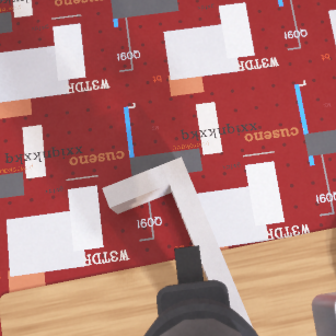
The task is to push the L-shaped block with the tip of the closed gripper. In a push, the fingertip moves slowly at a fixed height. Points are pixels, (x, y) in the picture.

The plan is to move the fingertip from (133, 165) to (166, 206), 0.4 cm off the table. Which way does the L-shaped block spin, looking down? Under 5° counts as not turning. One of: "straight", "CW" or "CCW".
straight
